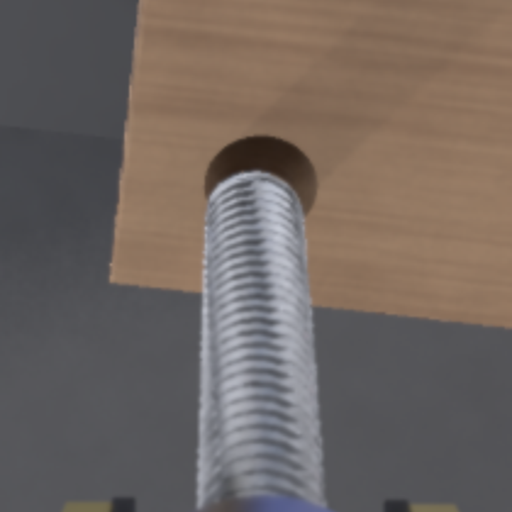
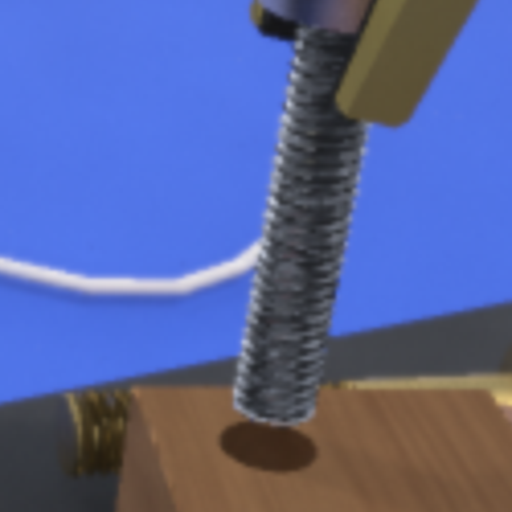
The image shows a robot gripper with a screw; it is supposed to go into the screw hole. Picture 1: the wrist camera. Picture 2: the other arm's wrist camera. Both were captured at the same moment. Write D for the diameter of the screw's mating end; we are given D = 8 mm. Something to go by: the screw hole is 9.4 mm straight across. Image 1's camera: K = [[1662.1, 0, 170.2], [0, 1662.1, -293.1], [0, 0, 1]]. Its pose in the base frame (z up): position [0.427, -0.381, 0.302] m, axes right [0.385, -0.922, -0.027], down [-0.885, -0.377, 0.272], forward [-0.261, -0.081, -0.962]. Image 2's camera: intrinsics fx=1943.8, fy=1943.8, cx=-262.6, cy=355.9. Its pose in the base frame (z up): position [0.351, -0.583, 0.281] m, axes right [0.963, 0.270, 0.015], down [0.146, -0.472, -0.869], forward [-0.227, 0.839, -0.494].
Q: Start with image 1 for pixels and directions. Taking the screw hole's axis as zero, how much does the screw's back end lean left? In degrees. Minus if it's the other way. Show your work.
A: Tip at (254, 212)
30 mm back along its center line: (260, 475)
If it were straight, that would be at (264, 479)
The difference has a component of 3.5 px left
At about 15.81 px/mm, that's 3.5 / 15.81 = 0.2 mm
Its back end leans asin(0.2 / 30) = 0° that way
Answer: 0

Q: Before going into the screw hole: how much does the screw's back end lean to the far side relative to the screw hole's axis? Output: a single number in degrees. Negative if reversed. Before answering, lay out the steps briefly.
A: Tip at (254, 212)
30 mm back along its center line: (260, 475)
If it were straight, that would be at (264, 479)
The difference has a component of 4.2 px to the near side
At about 13.22 px/mm, that's 4.2 / 13.22 = 0.3 mm
Its back end leans asin(0.3 / 30) = 1° that way, so its tip points to the far side
Answer: -1

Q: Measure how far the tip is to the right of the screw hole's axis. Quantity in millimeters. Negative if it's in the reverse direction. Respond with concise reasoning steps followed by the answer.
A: Tip at (254, 212), screw hole at (260, 186)
Gap along the axis ≈ 4.0 mm
Pushed straight in, it lands at (253, 185)
Its miss has a component of 7.5 px left
Scale that way ≈ 12.06 px/mm
Offset = 7.5 / 12.06 = 0.6 mm
Answer: -0.6
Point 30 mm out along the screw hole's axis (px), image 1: (272, 437)
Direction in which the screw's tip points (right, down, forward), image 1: [0.03, -0.26, 0.96]
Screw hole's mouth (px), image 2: (267, 445)
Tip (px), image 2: (272, 407)
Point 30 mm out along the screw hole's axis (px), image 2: (317, 163)
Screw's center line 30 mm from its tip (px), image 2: (325, 118)
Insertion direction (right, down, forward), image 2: [-0.02, 0.87, 0.49]
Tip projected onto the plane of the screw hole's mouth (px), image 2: (266, 442)
